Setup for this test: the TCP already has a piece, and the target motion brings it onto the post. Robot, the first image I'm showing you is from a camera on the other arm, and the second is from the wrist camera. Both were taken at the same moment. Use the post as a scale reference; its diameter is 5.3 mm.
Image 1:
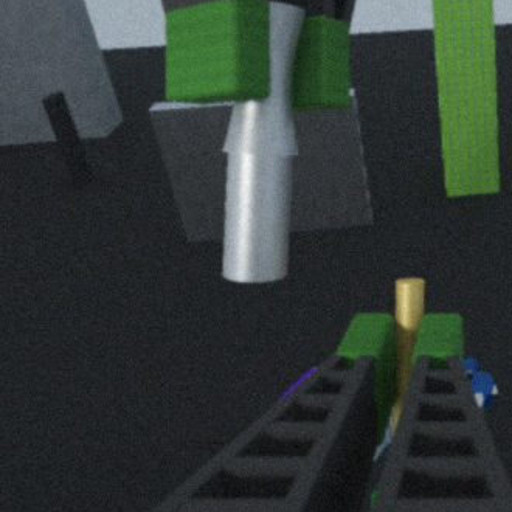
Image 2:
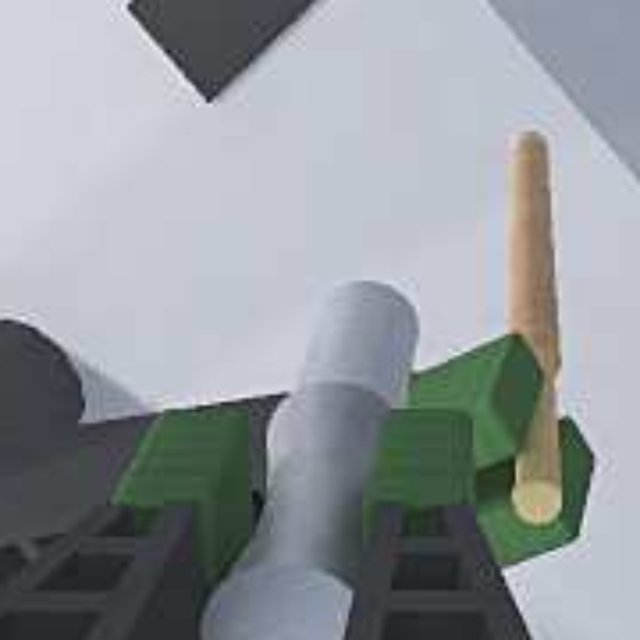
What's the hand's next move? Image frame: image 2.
Tilt the piece's rear end 3.8 degrees toward the camera, pivoting on its leading end. Shift the piece 20.4 mm right and 20.2 mm away from the camera. Then push it straight on.
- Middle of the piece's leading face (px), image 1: (255, 275)
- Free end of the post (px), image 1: (410, 281)
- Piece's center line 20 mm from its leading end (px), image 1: (260, 168)
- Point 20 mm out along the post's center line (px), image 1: (412, 178)
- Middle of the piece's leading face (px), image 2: (367, 326)
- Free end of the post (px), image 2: (538, 502)
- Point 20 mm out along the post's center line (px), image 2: (540, 609)
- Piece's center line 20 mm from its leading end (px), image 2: (341, 426)
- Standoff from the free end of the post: 1.3 mm
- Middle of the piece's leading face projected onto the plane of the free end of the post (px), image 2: (368, 321)
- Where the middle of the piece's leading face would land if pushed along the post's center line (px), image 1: (255, 282)
